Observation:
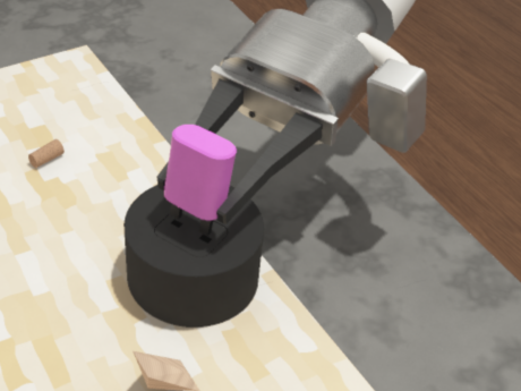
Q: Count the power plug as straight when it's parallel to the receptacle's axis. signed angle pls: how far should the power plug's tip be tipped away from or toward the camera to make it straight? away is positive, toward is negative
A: +5°

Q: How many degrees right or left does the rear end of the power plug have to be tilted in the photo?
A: 7° left.

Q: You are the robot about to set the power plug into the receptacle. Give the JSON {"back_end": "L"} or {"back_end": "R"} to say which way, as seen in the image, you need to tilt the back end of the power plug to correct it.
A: {"back_end": "L"}

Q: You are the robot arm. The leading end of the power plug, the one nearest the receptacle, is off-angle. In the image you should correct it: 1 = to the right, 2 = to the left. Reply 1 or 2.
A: 1
